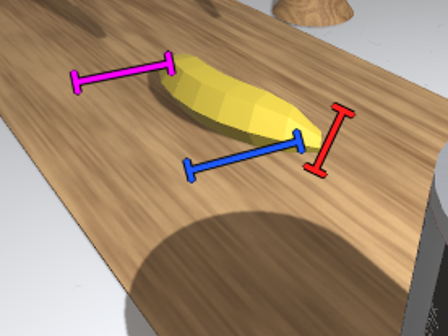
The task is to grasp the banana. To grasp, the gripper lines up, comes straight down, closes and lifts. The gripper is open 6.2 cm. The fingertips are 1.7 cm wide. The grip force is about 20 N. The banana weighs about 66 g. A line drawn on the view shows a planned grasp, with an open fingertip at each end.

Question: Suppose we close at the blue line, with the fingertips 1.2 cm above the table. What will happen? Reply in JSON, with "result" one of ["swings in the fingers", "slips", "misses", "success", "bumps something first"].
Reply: {"result": "bumps something first"}
